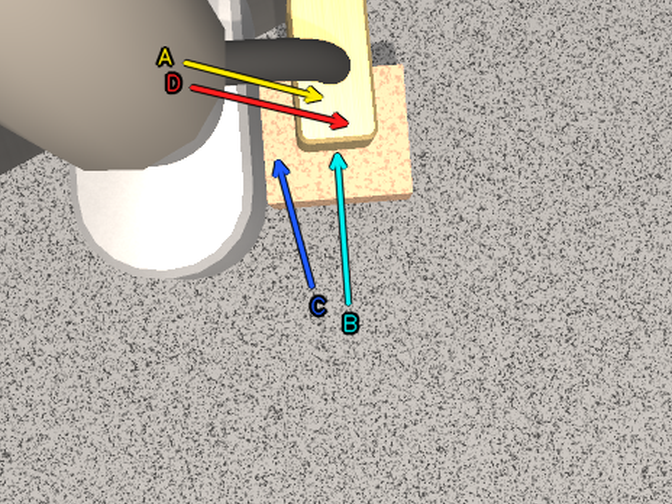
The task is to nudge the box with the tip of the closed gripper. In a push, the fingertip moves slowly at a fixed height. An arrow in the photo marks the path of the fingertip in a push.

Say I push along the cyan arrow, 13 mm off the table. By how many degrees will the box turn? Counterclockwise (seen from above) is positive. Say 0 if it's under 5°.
0
